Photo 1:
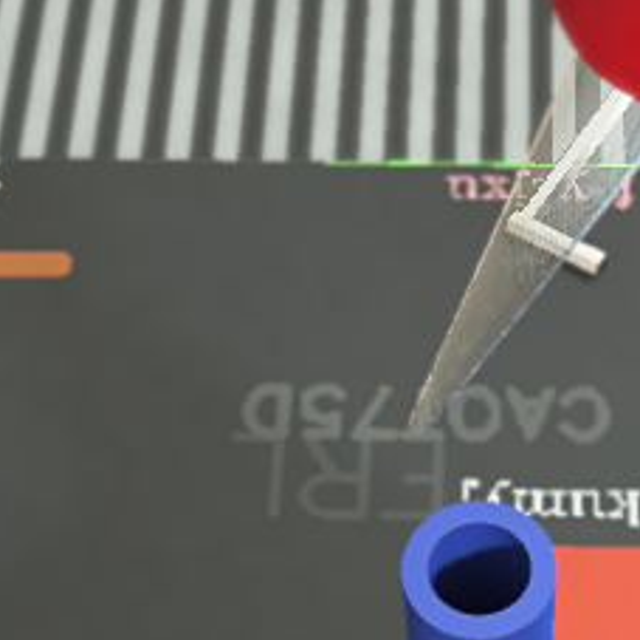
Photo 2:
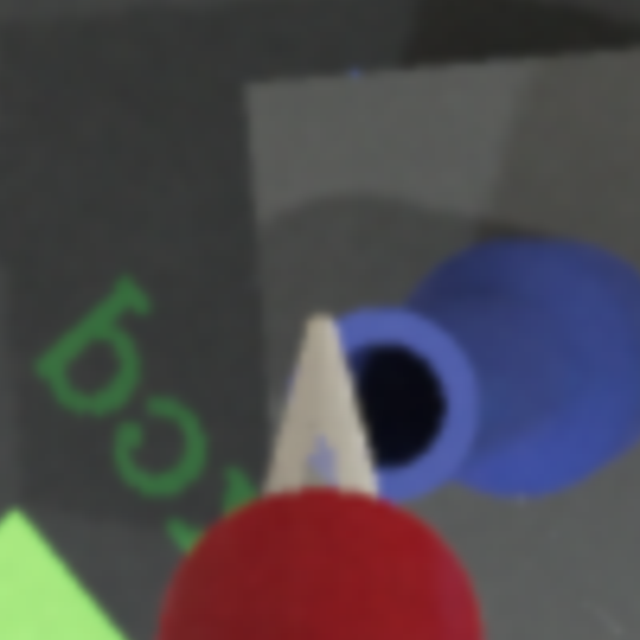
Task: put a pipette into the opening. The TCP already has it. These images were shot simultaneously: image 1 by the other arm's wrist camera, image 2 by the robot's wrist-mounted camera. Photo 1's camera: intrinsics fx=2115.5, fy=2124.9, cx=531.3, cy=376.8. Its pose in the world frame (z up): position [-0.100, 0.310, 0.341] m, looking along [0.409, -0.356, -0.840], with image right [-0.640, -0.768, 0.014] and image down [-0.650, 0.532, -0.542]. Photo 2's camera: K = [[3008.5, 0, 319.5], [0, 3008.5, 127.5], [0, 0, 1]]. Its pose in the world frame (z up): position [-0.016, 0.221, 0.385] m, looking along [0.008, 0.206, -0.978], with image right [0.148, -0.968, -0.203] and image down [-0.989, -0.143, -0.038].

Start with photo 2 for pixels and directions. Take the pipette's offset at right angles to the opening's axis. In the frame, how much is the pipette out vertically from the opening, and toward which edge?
5.8 mm, toward the top edge
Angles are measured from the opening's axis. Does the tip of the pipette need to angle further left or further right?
Further right
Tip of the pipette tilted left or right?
Left
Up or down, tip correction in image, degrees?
Down 15°
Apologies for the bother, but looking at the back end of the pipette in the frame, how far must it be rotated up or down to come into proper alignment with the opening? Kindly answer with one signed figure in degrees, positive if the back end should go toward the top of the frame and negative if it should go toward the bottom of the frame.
+15°
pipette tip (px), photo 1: [419, 425]
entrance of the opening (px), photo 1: [479, 568]
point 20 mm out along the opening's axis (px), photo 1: [477, 449]
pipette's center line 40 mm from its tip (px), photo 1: [597, 132]
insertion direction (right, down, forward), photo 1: [-0.01, 0.54, 0.84]
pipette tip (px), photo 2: [321, 329]
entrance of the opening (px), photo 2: [383, 405]
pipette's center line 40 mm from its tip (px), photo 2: [321, 549]
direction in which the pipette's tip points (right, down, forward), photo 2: [0.00, -0.22, 0.98]
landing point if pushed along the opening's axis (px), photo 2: [374, 322]
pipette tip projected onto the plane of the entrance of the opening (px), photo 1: [425, 533]
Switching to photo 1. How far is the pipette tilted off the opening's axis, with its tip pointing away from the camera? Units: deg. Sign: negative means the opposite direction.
2
